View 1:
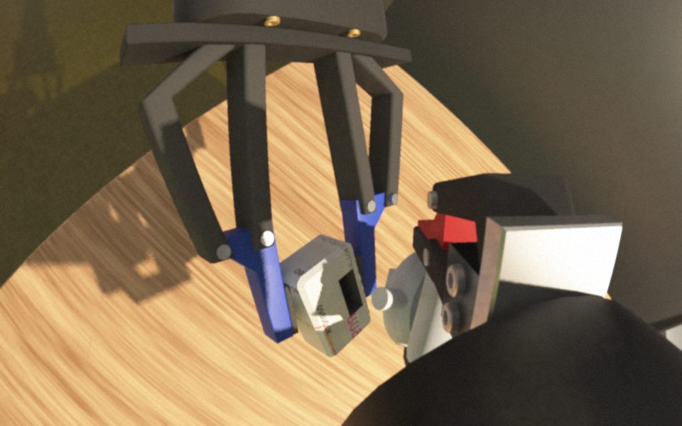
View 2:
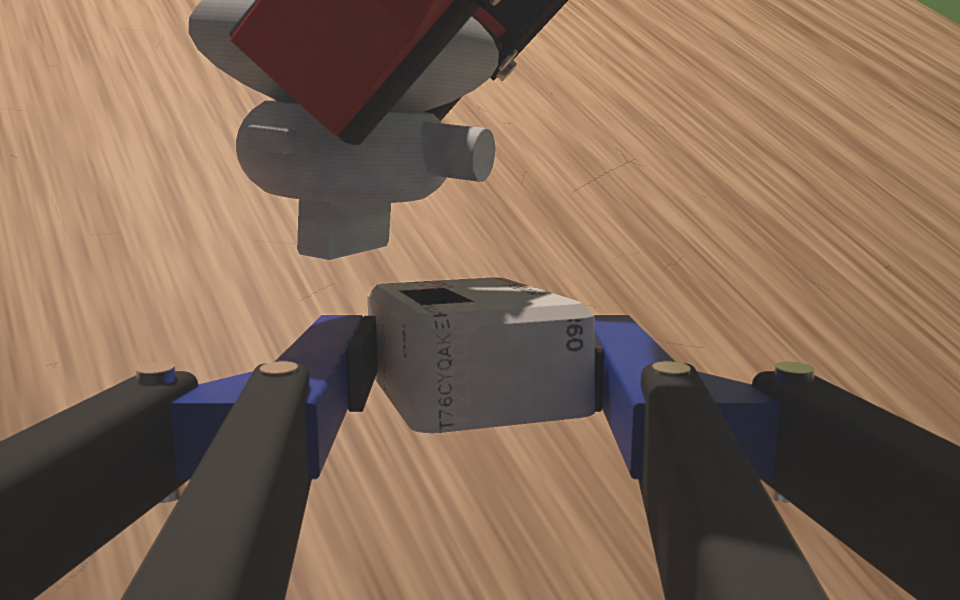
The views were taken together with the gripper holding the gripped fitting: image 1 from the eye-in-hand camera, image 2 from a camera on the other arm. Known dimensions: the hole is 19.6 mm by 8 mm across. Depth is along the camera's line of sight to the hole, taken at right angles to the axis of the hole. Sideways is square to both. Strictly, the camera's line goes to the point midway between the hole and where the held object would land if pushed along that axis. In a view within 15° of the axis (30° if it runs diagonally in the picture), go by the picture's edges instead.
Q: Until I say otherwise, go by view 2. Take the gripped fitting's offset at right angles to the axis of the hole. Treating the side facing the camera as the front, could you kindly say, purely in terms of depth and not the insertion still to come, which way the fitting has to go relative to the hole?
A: Toward the front

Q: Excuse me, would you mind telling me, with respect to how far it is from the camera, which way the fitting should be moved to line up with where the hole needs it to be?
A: Nearer the camera

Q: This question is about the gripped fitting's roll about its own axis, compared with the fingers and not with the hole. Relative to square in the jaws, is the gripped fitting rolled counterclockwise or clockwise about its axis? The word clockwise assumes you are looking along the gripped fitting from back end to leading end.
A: Clockwise

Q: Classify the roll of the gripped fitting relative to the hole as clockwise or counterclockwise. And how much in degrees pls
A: 40.4 deg clockwise

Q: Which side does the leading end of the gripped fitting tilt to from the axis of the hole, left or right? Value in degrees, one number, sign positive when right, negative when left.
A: -5.8

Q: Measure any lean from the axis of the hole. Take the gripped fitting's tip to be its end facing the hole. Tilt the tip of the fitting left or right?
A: Right

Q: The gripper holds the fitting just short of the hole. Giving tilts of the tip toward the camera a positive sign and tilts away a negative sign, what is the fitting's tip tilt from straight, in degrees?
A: -7.0°

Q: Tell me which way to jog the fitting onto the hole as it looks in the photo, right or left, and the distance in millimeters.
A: Right, 13.6 millimeters

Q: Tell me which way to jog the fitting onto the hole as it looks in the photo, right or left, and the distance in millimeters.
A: Right, 13.6 millimeters

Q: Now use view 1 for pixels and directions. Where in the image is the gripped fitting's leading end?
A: (388, 288)

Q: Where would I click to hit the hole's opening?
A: (351, 293)

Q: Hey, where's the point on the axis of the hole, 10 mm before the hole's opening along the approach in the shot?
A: (370, 302)

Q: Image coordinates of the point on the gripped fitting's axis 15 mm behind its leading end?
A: (417, 298)

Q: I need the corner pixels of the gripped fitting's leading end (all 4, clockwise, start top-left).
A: (389, 268), (398, 269), (388, 308), (379, 308)

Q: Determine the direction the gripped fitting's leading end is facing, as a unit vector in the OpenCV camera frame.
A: [-0.60, -0.09, 0.80]

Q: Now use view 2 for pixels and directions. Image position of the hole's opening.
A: (434, 295)

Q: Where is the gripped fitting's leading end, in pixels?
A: (345, 250)

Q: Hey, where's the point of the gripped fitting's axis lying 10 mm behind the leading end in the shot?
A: (348, 186)

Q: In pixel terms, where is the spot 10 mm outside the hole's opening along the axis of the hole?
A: (432, 232)

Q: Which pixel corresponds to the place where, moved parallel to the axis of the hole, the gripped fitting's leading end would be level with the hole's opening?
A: (347, 297)

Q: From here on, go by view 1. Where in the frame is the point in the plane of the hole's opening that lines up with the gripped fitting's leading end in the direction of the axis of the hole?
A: (374, 283)
